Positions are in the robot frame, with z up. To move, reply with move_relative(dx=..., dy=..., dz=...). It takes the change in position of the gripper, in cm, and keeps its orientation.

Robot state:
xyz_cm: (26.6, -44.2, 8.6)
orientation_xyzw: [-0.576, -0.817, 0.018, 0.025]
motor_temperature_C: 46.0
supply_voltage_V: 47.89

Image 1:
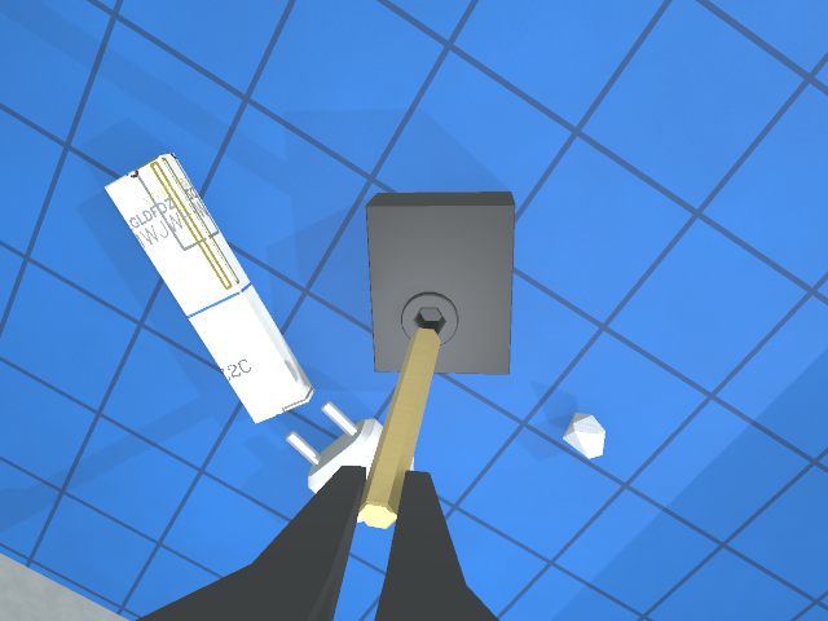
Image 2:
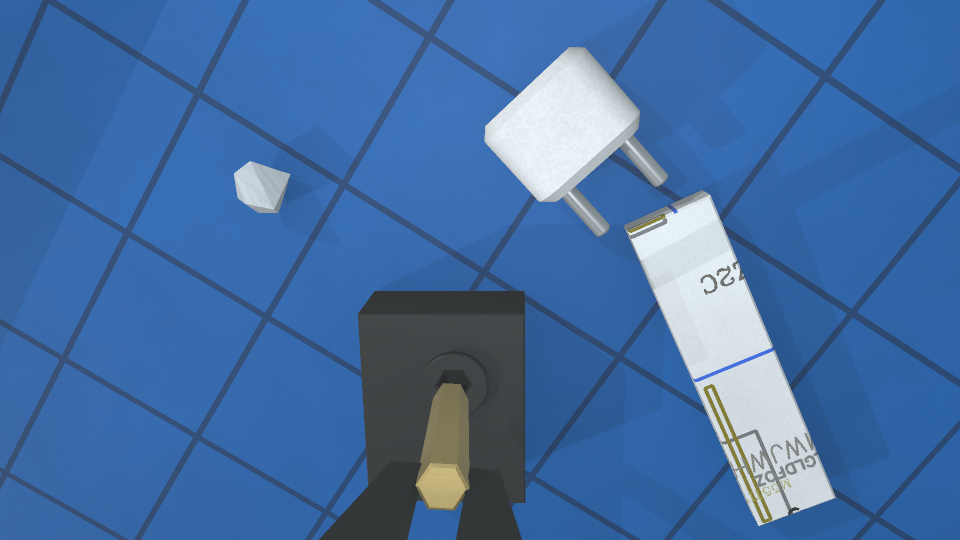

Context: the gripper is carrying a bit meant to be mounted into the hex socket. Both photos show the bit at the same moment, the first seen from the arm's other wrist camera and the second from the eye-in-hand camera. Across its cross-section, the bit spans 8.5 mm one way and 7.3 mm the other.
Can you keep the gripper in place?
move_relative(dx=0.0, dy=0.0, dz=0.0)
